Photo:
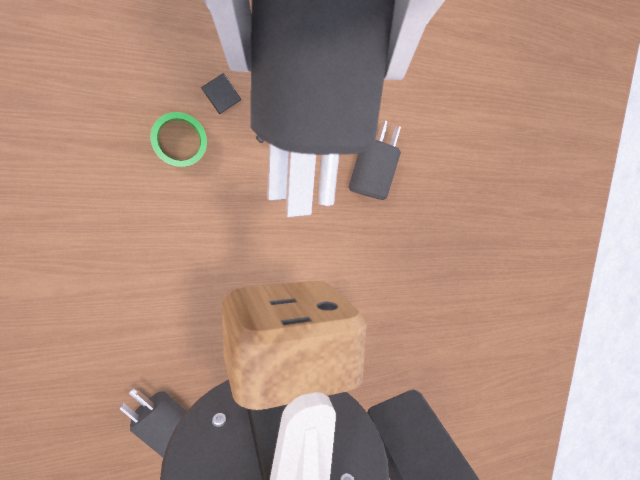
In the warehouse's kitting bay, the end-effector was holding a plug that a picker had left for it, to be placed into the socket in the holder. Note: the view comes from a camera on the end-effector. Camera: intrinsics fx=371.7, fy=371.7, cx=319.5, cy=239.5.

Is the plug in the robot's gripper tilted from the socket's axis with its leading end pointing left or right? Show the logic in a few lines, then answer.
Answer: Leading end at (305, 205)
30 mm back along its center line: (314, 83)
If it were straight, that would be at (308, 84)
The difference has a component of 5.8 px right
At about 4.19 px/mm, that's 5.8 / 4.19 = 1.4 mm
Its tail end leans asin(1.4 / 30) = 3° that way, so its leading end points left
Answer: left

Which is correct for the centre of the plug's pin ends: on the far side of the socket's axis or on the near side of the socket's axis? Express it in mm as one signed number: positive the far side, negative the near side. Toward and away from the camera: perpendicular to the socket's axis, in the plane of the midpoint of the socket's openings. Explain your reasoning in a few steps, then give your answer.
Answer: Leading end at (305, 205), socket at (307, 308)
Gap along the axis ≈ 28.0 mm
Pushed straight in, it lands at (303, 303)
Its miss has a component of 4.5 px to the far side
Scale that way ≈ 1.49 px/mm
Offset = 4.5 / 1.49 = 3.0 mm
Answer: 3.0

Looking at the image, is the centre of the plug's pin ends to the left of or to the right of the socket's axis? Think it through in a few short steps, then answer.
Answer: Leading end at (305, 205), socket at (307, 308)
Gap along the axis ≈ 28.0 mm
Pushed straight in, it lands at (303, 303)
Its miss has a component of 4.4 px left
Scale that way ≈ 3.58 px/mm
Offset = 4.4 / 3.58 = 1.2 mm
Answer: left

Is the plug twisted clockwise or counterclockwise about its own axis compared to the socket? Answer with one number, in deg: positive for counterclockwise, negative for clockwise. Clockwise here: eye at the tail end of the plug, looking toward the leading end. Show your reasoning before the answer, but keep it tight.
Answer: Across its leading end, its midline runs from (276, 208) to (332, 203)
Matched to the socket, that would run from (275, 207) to (334, 204)
So it's rolled about 8° counterclockwise
Answer: 8

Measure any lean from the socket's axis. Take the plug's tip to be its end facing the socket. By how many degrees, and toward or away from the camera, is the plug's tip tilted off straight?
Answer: 10 degrees, away from the camera.

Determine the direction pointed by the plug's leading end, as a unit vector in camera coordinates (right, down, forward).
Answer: [-0.09, 0.91, 0.41]

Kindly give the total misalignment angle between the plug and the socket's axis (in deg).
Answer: 11 deg
